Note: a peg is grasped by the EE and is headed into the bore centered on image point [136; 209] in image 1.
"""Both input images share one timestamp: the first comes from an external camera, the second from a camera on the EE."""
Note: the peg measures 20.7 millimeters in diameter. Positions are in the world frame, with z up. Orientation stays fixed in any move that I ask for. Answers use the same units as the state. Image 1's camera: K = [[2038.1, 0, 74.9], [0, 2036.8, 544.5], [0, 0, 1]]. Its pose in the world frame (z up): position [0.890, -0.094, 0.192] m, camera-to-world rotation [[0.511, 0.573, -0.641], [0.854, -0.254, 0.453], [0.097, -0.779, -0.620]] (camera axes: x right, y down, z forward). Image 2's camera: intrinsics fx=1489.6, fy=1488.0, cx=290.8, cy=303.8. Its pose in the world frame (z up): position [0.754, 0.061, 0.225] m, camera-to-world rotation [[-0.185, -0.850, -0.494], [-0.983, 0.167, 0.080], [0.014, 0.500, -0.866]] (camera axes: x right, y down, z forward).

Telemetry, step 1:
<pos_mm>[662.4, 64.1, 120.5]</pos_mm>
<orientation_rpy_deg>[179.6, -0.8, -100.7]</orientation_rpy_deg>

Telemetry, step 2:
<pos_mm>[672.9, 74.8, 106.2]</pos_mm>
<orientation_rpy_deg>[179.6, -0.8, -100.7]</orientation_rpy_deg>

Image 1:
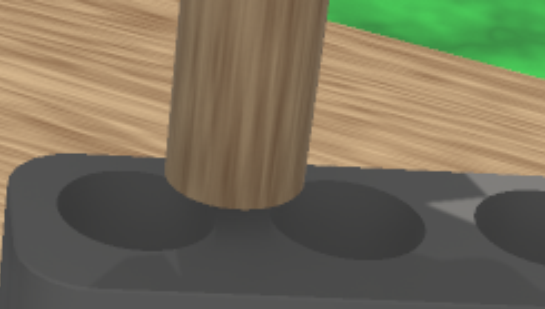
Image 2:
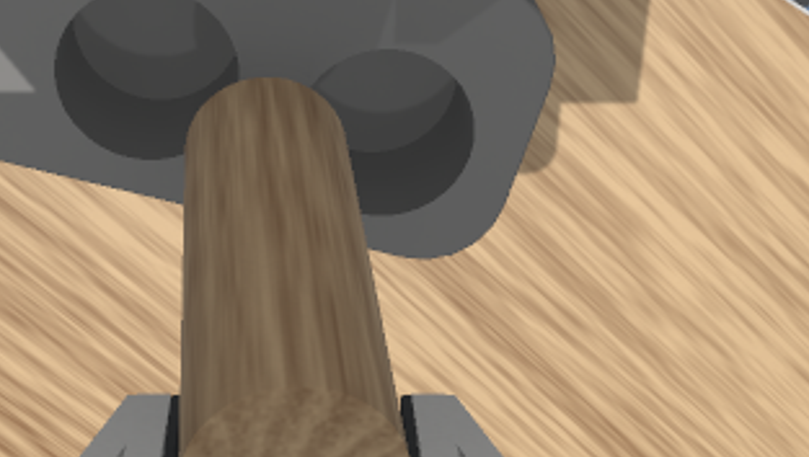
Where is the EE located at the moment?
[672.9, 74.8, 106.2]
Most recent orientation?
[179.6, -0.8, -100.7]
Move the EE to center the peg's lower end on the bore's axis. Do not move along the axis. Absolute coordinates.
[670.7, 59.5, 106.2]
